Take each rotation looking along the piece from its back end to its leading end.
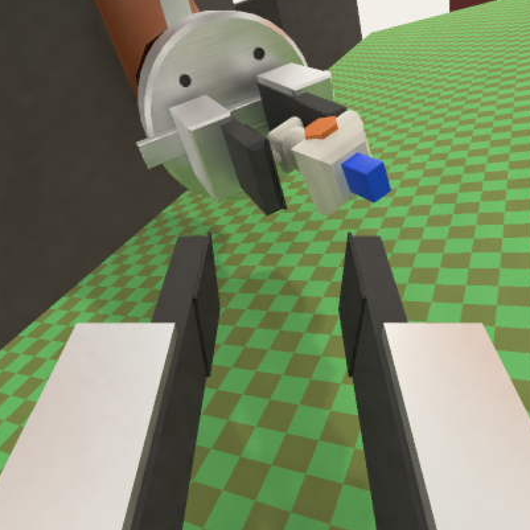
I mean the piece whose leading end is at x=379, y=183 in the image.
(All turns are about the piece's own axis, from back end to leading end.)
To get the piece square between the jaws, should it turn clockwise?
No

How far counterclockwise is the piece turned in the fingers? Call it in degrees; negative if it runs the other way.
-10
